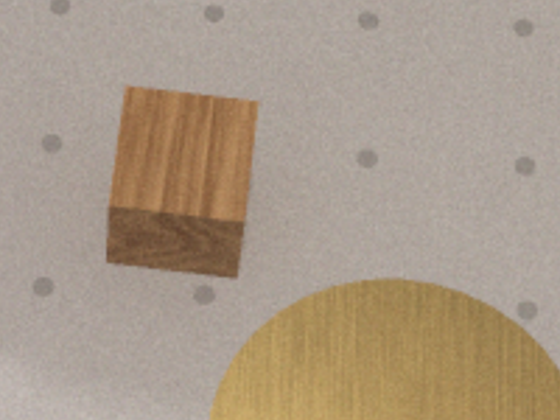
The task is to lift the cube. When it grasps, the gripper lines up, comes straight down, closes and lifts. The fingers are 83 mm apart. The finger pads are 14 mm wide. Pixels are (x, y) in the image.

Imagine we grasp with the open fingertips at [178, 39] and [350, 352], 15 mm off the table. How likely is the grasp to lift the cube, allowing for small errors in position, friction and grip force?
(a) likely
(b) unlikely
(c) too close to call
b
